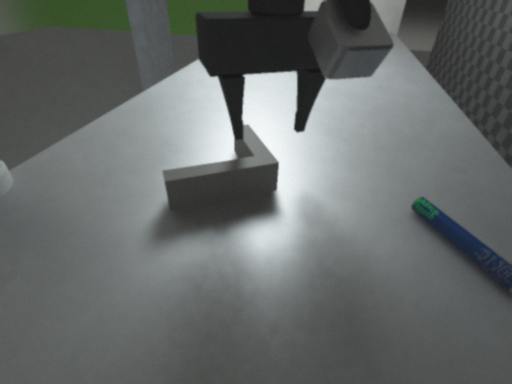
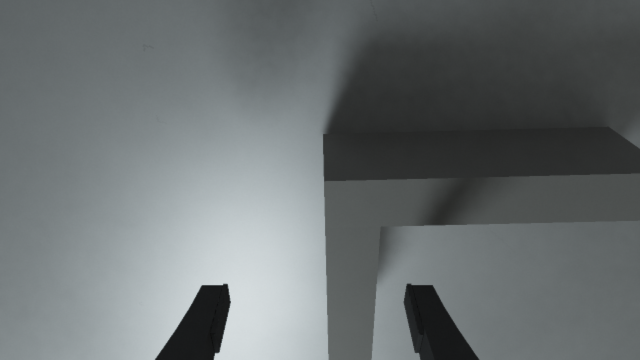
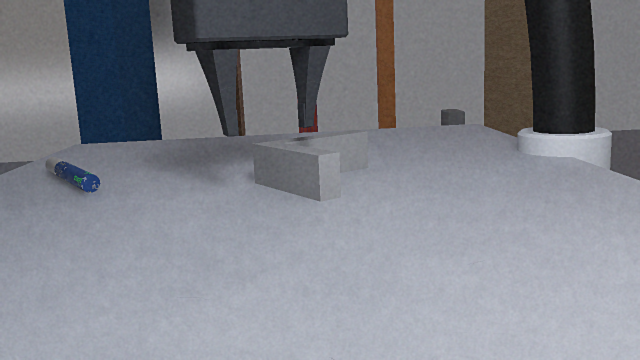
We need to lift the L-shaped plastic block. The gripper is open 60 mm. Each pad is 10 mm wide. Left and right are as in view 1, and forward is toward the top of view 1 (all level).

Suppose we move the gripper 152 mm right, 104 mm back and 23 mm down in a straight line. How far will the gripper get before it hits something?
All the way
